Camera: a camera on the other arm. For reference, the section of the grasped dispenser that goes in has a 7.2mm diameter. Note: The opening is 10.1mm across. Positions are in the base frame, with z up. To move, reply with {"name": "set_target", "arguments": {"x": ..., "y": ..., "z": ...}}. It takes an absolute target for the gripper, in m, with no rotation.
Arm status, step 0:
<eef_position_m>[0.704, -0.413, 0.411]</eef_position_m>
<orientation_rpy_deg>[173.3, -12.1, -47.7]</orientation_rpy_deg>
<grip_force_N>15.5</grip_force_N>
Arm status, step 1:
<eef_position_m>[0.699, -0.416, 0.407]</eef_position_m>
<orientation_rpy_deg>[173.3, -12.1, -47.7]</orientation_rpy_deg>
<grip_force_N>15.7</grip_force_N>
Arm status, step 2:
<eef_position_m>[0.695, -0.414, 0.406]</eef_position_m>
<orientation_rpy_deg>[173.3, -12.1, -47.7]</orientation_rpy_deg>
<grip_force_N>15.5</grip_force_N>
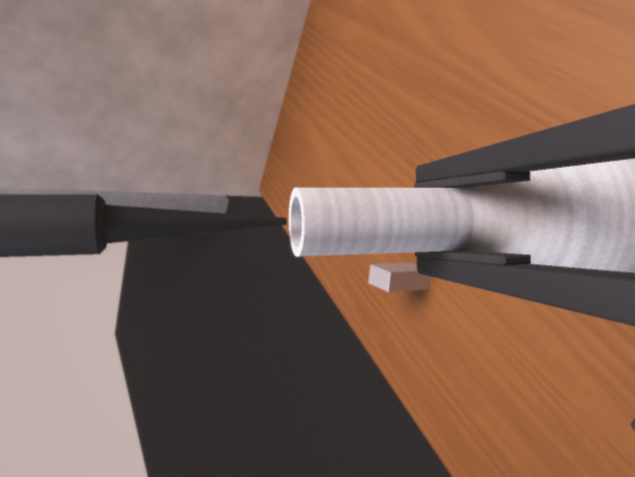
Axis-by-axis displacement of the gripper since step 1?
[-0.004, 0.002, -0.001]
